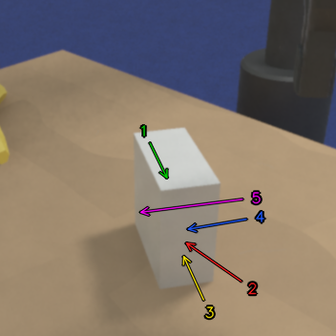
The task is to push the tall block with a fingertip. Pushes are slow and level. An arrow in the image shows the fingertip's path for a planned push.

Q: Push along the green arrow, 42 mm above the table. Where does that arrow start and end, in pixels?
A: From [149, 142] to [166, 177]

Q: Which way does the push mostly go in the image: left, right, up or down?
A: down

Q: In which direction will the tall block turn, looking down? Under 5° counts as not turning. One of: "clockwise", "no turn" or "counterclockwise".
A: no turn
